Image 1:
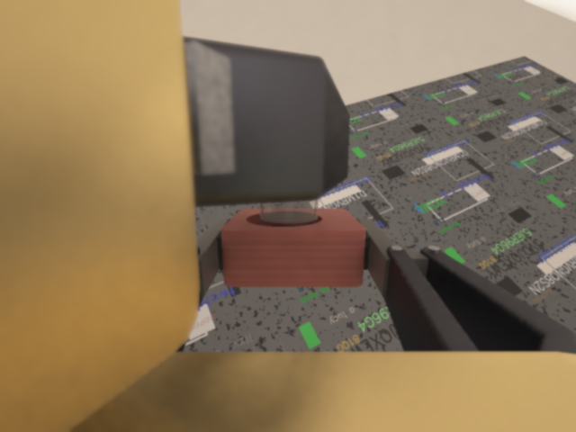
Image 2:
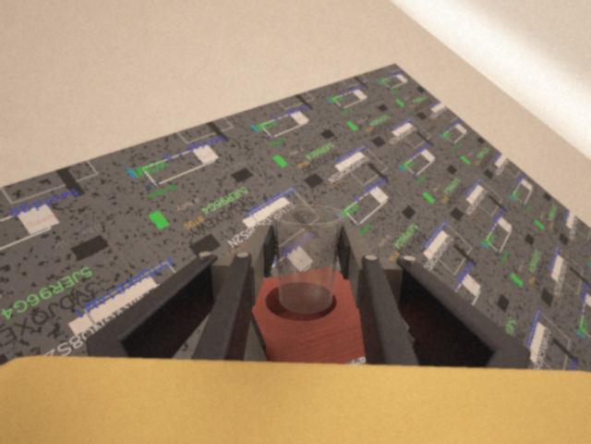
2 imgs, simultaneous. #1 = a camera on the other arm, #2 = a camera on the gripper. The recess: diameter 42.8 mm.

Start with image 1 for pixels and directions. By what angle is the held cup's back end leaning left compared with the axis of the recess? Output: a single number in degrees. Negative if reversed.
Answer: 0
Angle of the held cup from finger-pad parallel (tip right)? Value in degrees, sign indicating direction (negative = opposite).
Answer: 0
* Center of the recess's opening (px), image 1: [284, 218]
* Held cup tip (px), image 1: [288, 217]
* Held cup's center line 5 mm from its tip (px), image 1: [288, 208]
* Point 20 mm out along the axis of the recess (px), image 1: [284, 182]
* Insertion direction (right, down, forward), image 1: [0.00, 0.98, 0.20]
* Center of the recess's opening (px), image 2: [300, 299]
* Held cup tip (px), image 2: [305, 298]
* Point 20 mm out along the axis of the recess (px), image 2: [301, 269]
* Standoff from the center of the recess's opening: 0.07 cm
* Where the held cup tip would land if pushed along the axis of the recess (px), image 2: [305, 299]
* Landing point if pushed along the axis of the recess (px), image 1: [288, 218]
